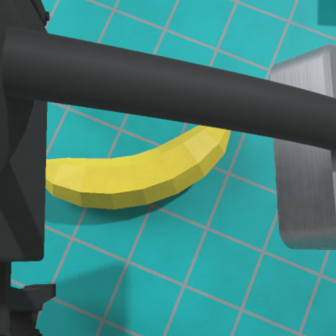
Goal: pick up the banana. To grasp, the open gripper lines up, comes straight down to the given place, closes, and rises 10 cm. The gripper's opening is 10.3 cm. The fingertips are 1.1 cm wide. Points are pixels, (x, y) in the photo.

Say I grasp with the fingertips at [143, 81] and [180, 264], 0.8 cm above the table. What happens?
It's held firmly, and lifts cleanly.
